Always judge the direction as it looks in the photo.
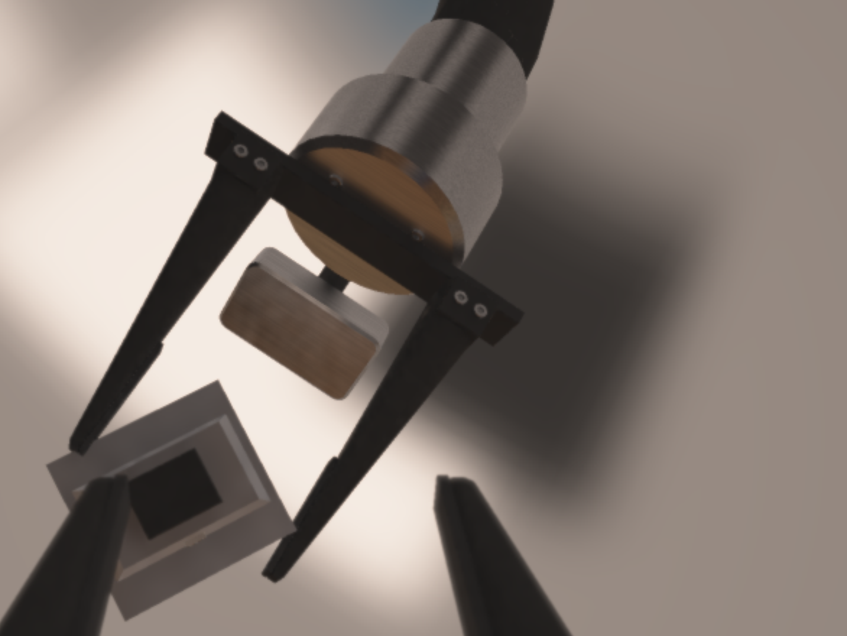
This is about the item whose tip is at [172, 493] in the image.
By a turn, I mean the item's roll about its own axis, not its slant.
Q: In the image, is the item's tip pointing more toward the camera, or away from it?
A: Toward

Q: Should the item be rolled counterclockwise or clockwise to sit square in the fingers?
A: Counterclockwise
